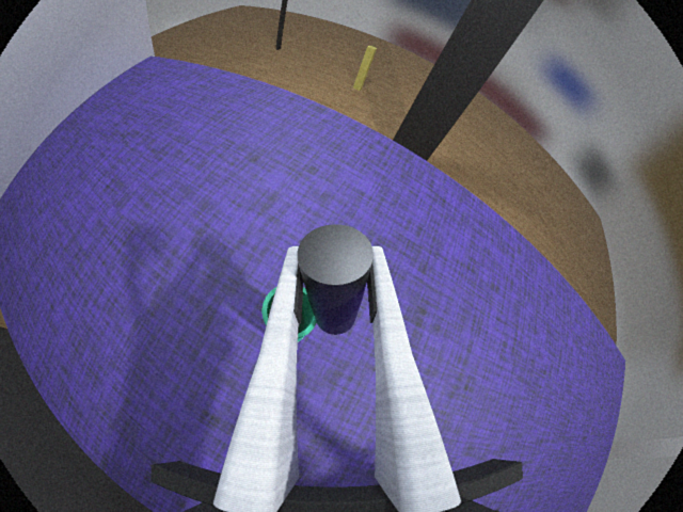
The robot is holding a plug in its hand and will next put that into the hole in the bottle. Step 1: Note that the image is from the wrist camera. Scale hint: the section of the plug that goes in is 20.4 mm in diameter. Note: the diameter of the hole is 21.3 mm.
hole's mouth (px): (290, 311)
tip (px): (335, 315)
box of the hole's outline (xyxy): [266, 288, 314, 334]
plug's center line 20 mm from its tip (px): (335, 294)
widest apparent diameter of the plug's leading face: 40 px
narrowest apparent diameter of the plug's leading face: 37 px
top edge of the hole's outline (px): (291, 288)
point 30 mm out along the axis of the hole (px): (294, 297)
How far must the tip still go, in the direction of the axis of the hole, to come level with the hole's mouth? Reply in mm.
Hard to tell when looking along the axis: probably 0 to 9 mm. A look from the side would help.
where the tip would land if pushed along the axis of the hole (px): (333, 317)
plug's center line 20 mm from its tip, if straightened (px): (347, 308)
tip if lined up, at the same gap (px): (290, 309)
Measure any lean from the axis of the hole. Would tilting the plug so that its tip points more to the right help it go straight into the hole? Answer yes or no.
no
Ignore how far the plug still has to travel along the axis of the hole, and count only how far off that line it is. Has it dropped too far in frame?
Yes
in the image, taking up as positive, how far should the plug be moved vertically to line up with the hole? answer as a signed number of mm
+1.8 mm
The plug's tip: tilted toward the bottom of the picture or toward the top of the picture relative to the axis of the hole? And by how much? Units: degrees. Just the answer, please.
15 degrees down
